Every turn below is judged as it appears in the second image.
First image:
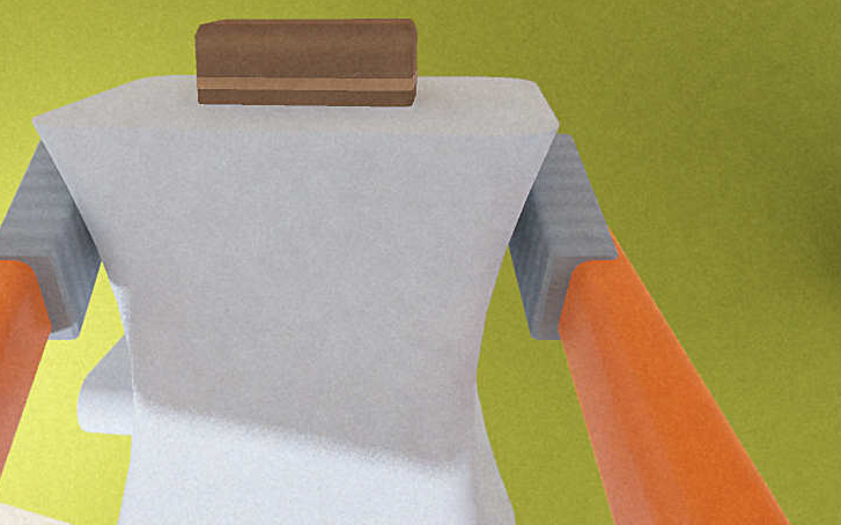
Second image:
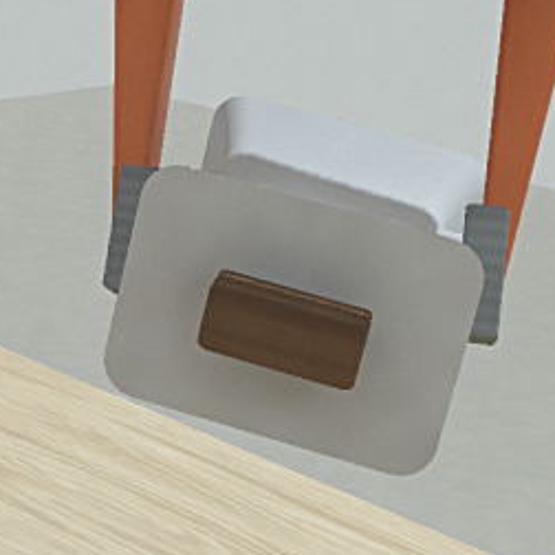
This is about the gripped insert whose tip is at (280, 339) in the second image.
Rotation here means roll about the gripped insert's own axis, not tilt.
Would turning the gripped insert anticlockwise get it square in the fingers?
yes
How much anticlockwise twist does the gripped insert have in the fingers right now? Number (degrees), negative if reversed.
-9
